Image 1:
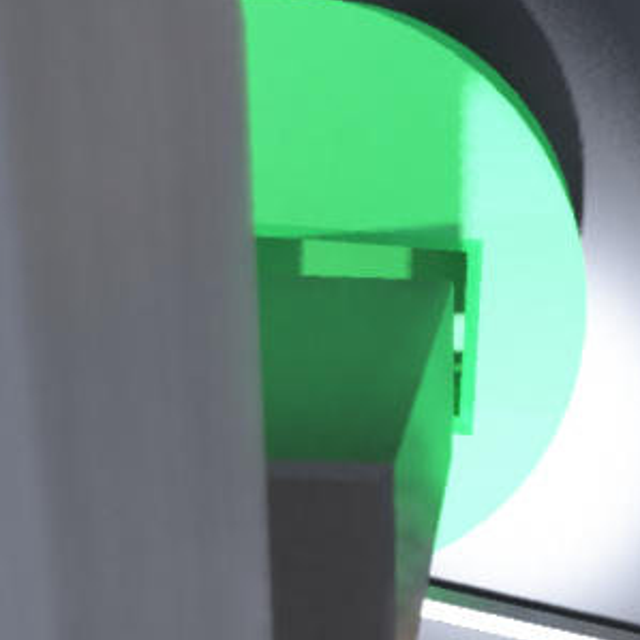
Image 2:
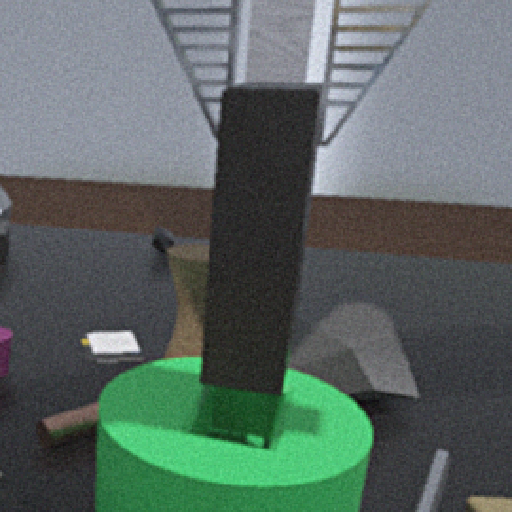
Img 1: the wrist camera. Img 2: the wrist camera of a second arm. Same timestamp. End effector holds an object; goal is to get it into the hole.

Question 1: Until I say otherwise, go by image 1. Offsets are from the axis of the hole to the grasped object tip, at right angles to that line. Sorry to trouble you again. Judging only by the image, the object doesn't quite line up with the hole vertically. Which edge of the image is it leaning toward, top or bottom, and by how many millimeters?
Bottom, 1.2 mm

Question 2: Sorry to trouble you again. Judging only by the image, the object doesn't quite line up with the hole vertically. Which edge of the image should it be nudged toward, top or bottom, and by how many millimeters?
Top, 1.2 mm

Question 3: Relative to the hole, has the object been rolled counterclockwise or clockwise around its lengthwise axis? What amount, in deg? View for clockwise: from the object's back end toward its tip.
2° counterclockwise

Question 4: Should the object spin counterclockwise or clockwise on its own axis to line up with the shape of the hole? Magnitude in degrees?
2° clockwise
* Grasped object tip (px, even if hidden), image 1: (296, 362)
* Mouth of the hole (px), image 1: (314, 328)
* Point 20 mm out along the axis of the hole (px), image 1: (289, 362)
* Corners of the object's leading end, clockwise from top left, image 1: (140, 276), (446, 286), (445, 444), (151, 435)
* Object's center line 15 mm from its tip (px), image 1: (275, 391)
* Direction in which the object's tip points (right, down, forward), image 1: [-0.04, -0.34, 0.94]
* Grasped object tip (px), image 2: (249, 364)
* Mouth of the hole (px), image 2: (240, 407)
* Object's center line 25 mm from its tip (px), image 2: (257, 283)
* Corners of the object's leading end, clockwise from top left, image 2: (224, 337), (289, 346), (278, 396), (203, 384)
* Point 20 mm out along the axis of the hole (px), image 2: (246, 346)
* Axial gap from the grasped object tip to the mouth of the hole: 14.5 mm
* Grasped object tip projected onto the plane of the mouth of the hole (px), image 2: (244, 408)
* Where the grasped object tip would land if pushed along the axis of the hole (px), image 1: (314, 337)
